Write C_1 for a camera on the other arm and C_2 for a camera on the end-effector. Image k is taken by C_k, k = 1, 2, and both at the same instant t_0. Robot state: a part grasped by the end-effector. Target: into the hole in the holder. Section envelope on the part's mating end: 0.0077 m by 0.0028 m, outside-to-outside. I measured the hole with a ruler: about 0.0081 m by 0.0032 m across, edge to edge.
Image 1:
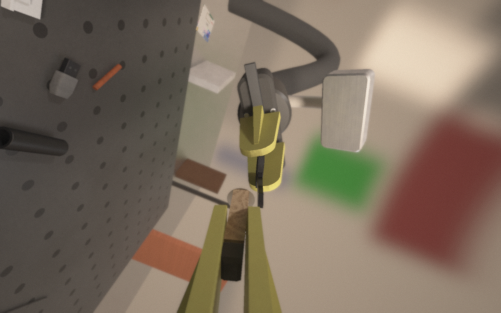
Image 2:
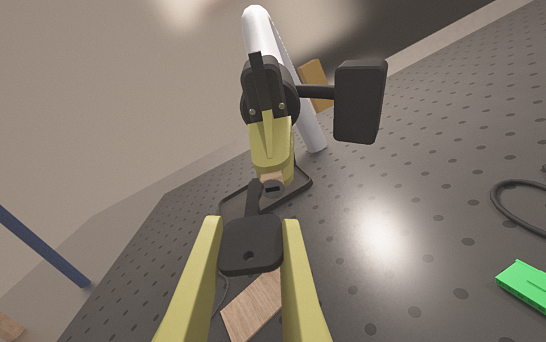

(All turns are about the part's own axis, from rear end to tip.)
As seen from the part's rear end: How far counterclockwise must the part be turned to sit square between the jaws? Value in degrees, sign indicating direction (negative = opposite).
-16

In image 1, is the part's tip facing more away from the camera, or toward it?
Toward

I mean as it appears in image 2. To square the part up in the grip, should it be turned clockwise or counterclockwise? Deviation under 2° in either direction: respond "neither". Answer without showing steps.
Clockwise
